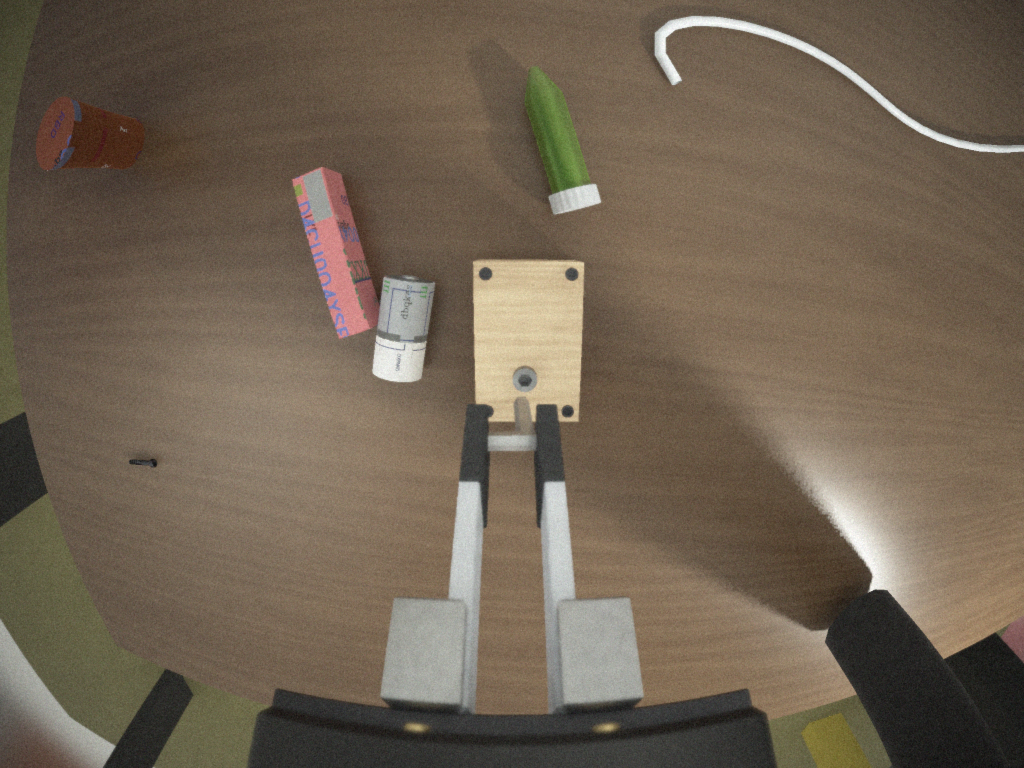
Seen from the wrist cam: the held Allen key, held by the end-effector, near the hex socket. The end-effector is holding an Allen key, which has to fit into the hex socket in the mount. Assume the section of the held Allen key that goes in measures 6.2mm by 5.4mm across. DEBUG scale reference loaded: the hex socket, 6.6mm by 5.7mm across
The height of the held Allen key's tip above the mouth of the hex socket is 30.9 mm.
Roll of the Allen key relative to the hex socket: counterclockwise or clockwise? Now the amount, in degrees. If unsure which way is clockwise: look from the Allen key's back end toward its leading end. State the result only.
0 deg
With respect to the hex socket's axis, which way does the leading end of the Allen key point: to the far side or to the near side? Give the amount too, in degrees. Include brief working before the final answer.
Leading end at (521, 402)
30 mm back along its center line: (525, 434)
If it were straight, that would be at (522, 432)
The difference has a component of 2.3 px to the far side
At about 2.79 px/mm, that's 2.3 / 2.79 = 0.8 mm
Its back end leans asin(0.8 / 30) = 2° that way, so its leading end points to the near side
Final answer: 2 deg to the near side
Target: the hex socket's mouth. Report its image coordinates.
(524, 380)
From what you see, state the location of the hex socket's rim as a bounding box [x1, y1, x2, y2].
[518, 374, 531, 386]
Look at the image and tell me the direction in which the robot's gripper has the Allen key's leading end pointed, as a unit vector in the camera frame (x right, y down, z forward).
[-0.03, -0.32, 0.95]
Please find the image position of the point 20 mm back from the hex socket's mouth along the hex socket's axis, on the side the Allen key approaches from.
(526, 394)
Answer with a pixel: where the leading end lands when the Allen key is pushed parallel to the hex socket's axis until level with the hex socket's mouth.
(519, 380)
